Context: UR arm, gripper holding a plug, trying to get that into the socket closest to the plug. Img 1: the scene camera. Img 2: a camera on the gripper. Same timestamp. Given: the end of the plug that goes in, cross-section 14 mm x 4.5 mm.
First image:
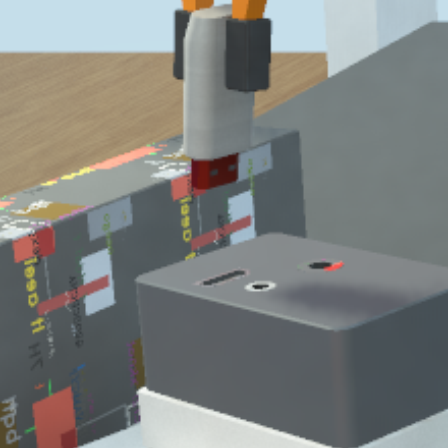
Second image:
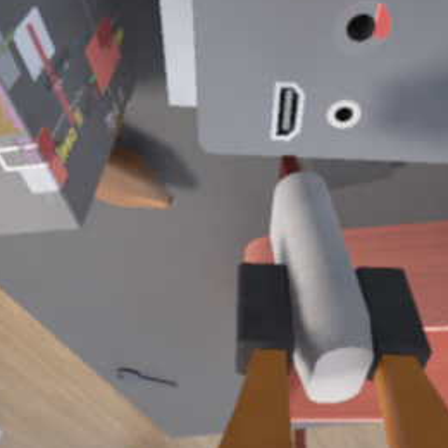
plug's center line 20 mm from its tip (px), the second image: (306, 251)

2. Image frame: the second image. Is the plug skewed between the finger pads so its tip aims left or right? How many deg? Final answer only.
left, 6°
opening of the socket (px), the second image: (287, 112)

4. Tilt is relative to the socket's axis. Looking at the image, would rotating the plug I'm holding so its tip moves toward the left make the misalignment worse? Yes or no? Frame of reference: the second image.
Yes

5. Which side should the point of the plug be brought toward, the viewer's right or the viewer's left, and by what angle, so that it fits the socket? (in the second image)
The viewer's right, 9°
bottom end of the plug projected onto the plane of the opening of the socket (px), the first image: (224, 278)
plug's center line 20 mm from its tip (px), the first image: (218, 108)
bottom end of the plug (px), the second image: (288, 180)
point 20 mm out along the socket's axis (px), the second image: (288, 163)
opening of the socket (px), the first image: (224, 278)
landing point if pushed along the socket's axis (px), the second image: (287, 112)
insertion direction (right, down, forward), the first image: [0.09, 0.93, 0.36]
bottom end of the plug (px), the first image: (217, 183)
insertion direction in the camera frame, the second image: [0.10, -0.72, 0.69]
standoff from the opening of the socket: 25.5 mm
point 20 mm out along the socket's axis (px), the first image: (218, 204)
